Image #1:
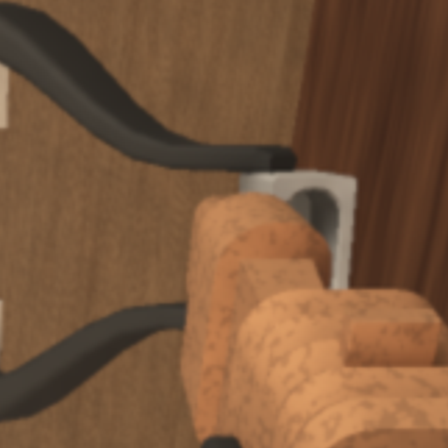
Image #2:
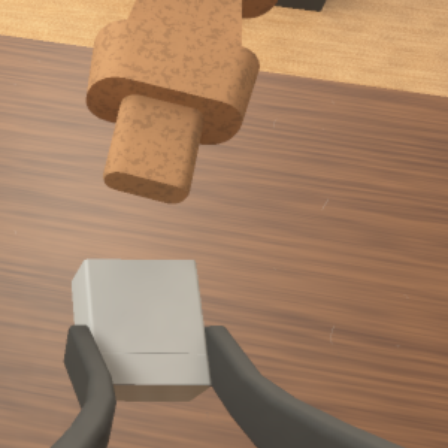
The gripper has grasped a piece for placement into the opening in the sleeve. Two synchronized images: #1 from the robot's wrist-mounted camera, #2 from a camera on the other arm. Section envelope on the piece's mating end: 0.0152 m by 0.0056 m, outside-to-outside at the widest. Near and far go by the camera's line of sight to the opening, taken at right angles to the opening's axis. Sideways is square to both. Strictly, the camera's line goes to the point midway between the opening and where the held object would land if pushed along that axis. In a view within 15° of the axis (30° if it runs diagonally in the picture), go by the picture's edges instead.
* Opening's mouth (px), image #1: (309, 253)
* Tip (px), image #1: (210, 248)
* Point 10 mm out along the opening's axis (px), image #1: (327, 260)
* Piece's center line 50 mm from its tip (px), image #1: (305, 432)
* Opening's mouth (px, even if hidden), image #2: (131, 272)
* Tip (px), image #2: (144, 188)
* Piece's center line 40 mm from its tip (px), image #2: (183, 19)
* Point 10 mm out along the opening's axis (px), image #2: (126, 224)
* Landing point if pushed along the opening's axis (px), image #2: (150, 235)
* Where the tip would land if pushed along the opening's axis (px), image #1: (198, 242)
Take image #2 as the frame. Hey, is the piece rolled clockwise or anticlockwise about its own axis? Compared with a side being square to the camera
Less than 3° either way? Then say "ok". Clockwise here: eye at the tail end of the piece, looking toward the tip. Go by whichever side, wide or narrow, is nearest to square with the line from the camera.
Anticlockwise
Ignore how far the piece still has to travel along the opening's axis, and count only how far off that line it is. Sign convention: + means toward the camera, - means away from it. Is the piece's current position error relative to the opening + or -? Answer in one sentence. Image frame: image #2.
The error is +.
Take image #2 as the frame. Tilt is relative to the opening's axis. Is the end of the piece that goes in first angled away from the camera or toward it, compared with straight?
toward
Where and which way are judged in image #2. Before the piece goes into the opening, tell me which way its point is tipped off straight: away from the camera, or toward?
Toward
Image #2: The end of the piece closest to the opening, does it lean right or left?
It leans left.
